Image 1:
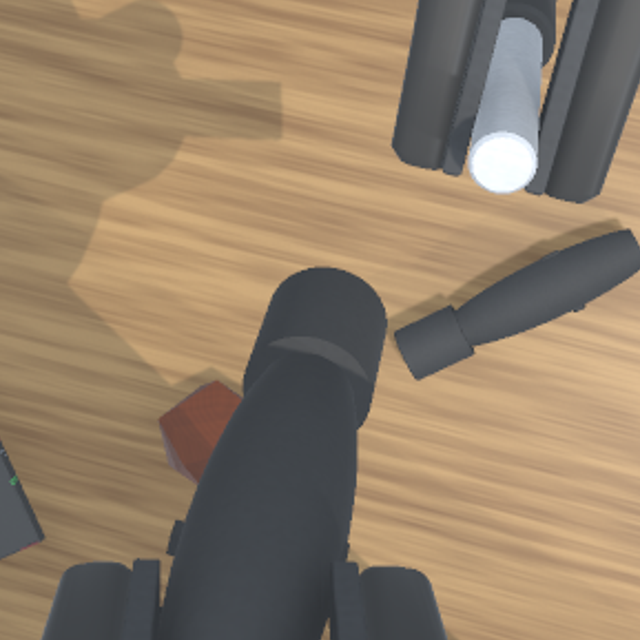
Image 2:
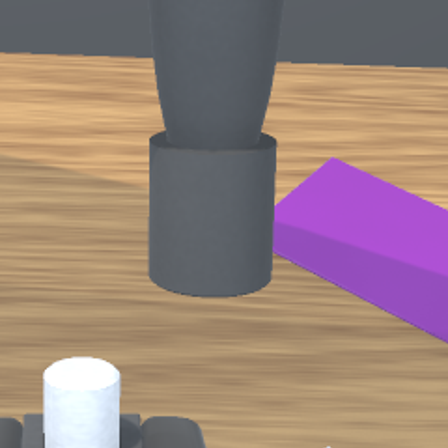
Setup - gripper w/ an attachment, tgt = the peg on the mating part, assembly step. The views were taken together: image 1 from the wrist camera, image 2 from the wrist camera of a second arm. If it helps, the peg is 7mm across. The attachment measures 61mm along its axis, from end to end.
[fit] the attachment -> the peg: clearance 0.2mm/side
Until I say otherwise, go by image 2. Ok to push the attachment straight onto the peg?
Not yet. Shift the attachment 12.7 mm left and 23.1 mm to the near side. Then push it straight on.
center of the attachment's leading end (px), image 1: (327, 318)
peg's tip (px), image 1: (502, 165)
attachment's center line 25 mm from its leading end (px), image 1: (291, 446)
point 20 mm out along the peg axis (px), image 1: (493, 255)
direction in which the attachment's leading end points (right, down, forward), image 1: [0.20, -0.47, 0.86]
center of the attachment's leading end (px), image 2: (209, 277)
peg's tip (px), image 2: (81, 370)
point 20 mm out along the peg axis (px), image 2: (80, 157)
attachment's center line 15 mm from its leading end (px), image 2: (212, 143)
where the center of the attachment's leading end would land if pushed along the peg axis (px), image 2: (209, 288)
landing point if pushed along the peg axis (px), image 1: (329, 313)
